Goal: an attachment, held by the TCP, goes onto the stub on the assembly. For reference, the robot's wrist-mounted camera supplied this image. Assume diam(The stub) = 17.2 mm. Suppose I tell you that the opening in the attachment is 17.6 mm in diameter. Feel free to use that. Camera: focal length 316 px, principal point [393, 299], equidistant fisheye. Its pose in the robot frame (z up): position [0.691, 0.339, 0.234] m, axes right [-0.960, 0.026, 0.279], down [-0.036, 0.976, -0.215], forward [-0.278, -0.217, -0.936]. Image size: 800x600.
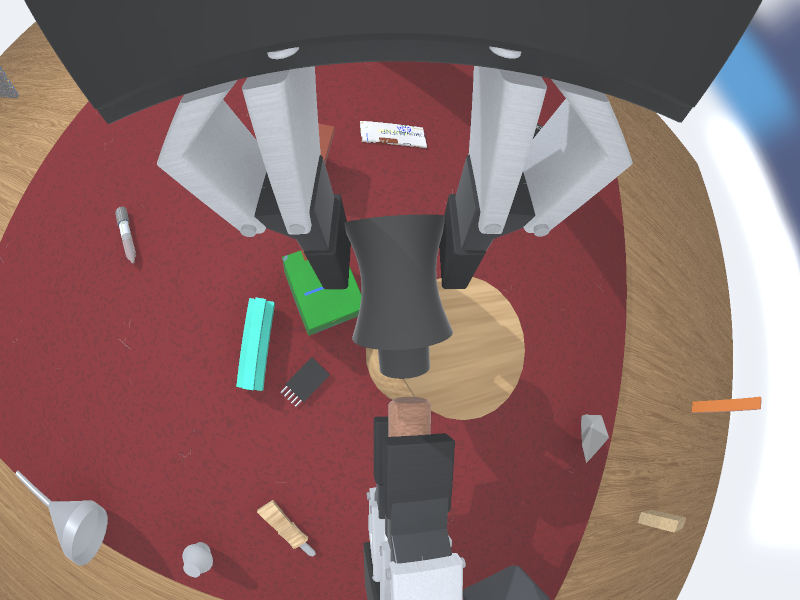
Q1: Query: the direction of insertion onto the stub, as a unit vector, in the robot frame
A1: [0.00, 0.99, -0.11]
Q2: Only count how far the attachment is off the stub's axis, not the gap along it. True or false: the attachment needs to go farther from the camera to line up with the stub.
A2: False
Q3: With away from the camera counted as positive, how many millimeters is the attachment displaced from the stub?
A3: 11.8 mm
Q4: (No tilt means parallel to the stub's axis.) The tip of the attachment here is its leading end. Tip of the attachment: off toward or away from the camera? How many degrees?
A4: Away, 17°
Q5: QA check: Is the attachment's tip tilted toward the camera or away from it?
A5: The tip is tilted 17° away from the camera.
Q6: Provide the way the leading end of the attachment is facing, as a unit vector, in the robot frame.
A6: [-0.15, 0.92, -0.35]
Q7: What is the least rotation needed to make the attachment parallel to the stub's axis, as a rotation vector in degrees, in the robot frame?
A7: [14, -1, -9]
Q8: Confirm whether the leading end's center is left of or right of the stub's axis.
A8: Left
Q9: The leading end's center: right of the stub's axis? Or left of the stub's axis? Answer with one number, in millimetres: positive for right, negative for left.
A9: -2.4
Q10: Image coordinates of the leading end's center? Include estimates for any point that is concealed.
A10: [404, 368]
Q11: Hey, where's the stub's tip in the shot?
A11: [410, 400]
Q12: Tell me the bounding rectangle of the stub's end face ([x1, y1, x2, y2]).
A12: [393, 396, 427, 403]
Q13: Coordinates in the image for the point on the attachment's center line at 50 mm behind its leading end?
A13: [397, 253]
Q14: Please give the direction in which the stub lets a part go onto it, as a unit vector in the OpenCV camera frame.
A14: [-0.01, 0.99, -0.11]
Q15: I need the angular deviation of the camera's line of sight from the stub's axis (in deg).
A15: 78°
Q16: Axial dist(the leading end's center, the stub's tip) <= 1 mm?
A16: No
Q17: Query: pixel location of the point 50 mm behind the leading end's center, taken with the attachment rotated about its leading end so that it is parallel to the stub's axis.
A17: [405, 256]
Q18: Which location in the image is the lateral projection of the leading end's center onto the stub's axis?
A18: [410, 371]
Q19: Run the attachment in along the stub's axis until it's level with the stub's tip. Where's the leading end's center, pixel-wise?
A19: [404, 394]
